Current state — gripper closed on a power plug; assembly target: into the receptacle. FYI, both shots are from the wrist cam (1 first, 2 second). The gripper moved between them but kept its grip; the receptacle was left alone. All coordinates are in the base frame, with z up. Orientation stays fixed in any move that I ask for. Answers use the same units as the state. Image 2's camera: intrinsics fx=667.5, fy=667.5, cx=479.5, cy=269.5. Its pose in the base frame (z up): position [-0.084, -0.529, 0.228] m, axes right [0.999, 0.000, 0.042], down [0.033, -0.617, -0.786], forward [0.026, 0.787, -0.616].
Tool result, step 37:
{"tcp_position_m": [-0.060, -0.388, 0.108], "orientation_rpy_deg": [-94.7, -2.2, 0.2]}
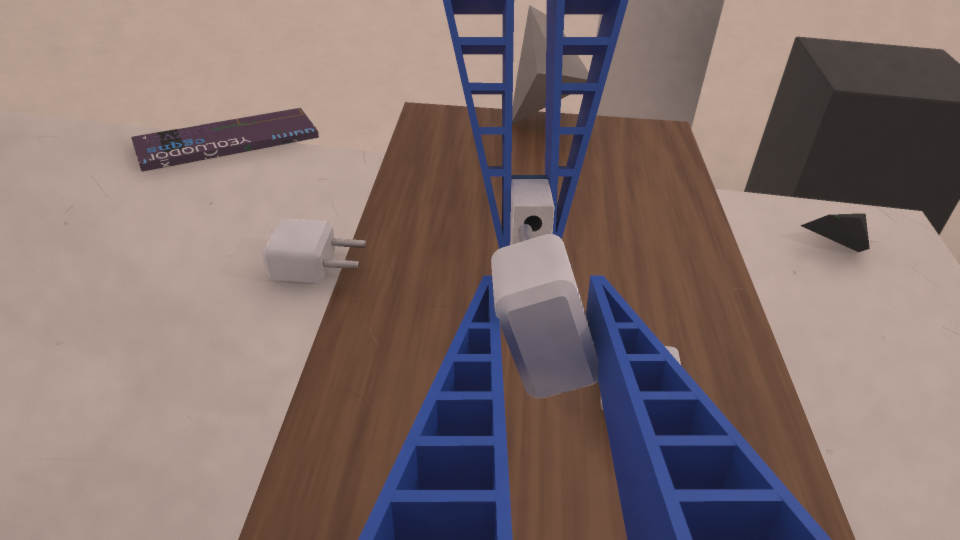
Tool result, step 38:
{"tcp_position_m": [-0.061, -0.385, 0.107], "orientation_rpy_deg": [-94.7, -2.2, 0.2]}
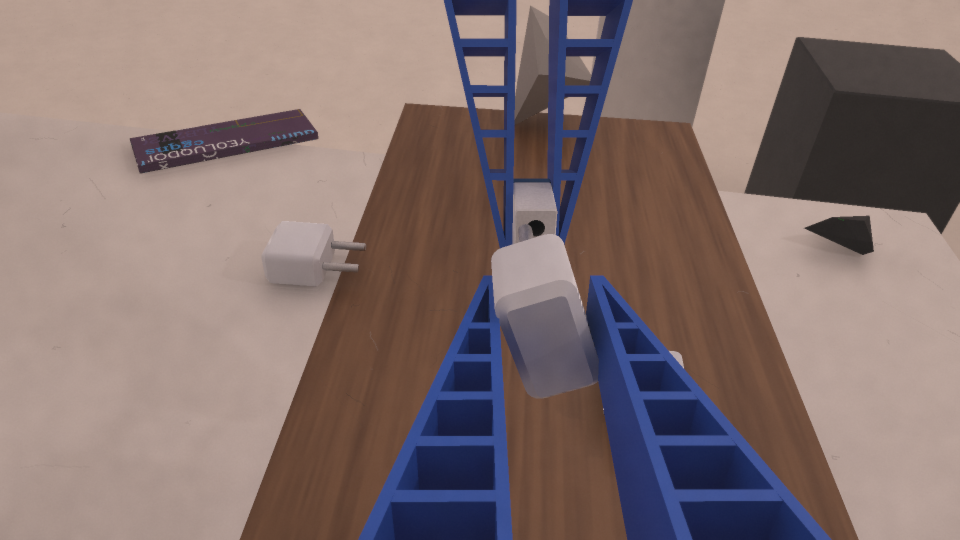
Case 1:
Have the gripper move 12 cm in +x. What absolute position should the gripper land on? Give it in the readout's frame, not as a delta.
[0.059, -0.385, 0.107]
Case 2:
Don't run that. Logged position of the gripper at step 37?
[-0.060, -0.388, 0.108]
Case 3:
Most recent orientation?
[-94.7, -2.2, 0.2]
